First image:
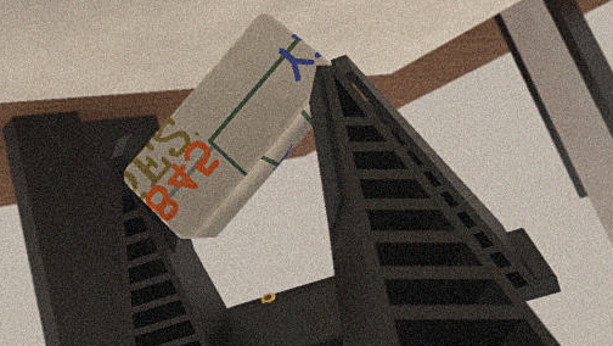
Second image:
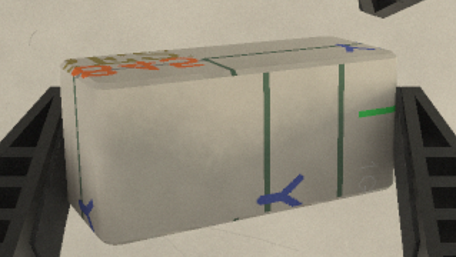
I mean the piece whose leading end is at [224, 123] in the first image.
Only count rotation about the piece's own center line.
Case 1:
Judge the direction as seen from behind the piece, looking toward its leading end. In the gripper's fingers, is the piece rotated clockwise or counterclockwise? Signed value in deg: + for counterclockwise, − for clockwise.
-30
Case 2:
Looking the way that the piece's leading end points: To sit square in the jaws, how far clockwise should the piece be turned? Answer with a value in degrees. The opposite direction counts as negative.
-30
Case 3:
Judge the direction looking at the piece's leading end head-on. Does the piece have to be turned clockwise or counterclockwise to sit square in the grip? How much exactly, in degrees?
30 degrees clockwise
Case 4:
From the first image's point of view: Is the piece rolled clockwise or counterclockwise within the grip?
counterclockwise
